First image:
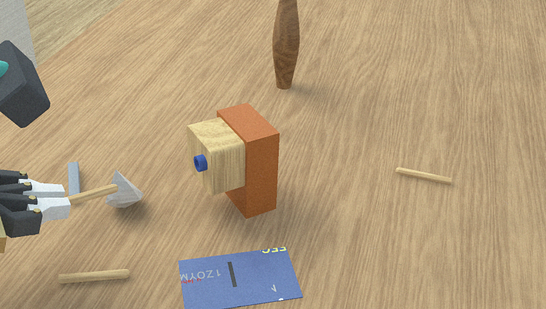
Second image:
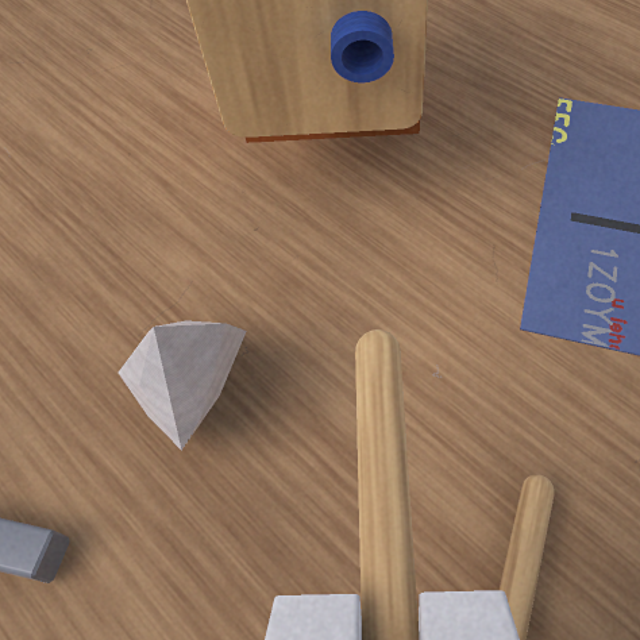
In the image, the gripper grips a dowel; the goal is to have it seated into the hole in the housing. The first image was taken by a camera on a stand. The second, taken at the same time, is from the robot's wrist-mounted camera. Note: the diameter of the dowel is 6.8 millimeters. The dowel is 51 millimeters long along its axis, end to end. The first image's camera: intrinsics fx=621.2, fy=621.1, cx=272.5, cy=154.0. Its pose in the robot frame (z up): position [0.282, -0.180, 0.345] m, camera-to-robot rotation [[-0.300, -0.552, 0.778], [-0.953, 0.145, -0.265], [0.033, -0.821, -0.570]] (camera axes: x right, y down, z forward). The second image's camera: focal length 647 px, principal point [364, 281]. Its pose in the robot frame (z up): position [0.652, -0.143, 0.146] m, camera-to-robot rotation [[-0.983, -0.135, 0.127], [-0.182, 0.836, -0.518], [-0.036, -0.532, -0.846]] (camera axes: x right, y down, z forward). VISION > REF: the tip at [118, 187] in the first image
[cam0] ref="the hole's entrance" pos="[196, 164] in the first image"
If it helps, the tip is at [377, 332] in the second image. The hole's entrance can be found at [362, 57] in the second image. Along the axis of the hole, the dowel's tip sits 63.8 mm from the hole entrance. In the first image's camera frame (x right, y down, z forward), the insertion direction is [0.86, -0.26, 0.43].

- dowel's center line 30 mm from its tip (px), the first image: [77, 198]
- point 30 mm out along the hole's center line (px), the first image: [161, 174]
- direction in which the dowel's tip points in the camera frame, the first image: [0.87, -0.25, 0.42]
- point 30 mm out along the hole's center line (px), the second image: [368, 167]
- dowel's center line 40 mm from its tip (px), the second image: [390, 627]
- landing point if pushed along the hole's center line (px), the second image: [362, 57]
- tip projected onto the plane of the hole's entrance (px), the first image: [196, 164]
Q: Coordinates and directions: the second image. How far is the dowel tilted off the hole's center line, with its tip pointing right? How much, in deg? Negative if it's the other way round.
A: 0
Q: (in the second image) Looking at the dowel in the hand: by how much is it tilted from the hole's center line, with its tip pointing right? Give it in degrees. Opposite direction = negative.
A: 0
